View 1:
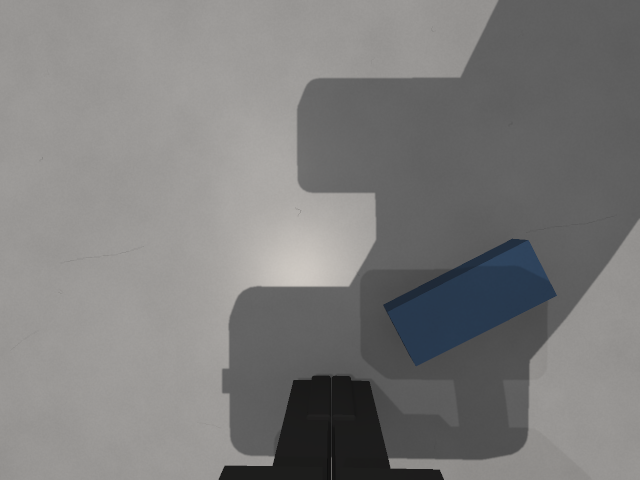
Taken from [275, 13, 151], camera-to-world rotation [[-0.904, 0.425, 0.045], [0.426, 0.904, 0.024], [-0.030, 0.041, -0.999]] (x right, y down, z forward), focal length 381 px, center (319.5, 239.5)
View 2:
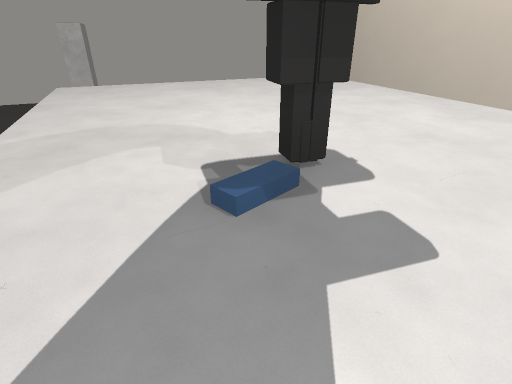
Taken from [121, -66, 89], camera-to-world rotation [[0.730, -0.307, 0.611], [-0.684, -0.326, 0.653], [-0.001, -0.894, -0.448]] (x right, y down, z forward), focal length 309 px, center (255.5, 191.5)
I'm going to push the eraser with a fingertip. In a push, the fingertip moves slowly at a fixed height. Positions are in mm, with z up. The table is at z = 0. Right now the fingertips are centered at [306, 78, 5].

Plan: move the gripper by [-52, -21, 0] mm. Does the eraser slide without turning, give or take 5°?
No

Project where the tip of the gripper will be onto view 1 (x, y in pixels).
[431, 305]

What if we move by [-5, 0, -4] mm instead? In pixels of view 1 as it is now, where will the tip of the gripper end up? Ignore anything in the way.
[343, 399]

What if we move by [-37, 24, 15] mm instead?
[457, 448]
